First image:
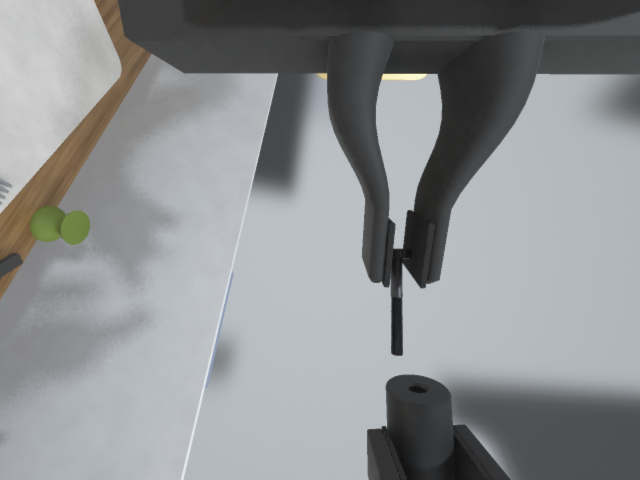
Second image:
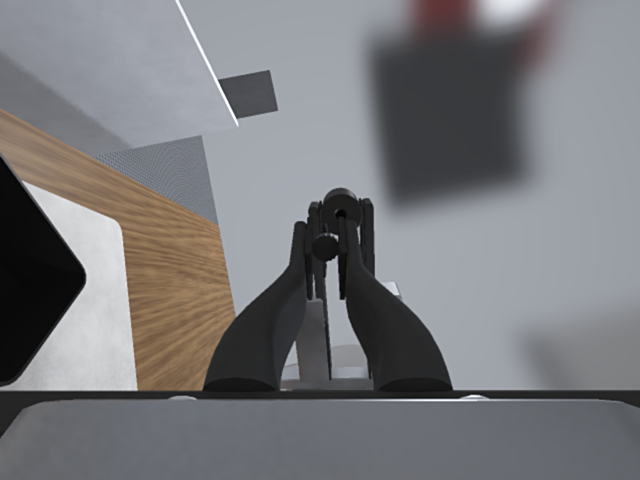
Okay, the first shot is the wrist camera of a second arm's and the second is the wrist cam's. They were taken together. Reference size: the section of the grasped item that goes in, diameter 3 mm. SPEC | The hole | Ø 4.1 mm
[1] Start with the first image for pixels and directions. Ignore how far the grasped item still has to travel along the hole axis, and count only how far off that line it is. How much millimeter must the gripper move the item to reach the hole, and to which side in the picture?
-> 4.5 mm to the right
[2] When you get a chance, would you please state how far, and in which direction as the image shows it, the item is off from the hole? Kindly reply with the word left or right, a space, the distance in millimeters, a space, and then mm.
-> left 4.5 mm
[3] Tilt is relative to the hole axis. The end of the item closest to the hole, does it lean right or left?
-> It leans left.
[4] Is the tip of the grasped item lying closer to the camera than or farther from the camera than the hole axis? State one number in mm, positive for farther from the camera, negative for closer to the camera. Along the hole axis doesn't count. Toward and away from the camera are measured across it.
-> -3.8
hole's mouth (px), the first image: [417, 387]
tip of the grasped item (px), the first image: [396, 354]
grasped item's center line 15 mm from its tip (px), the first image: [396, 292]
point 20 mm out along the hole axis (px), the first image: [413, 307]
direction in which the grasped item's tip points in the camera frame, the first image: [-0.02, 1.00, -0.08]
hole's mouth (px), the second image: [341, 215]
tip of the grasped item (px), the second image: [325, 227]
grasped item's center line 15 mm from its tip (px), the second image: [325, 238]
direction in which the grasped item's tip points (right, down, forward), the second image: [0.02, -0.25, 0.97]
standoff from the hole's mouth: 9.2 mm
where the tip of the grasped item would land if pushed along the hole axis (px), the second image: [326, 221]
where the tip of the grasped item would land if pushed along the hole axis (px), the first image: [398, 392]
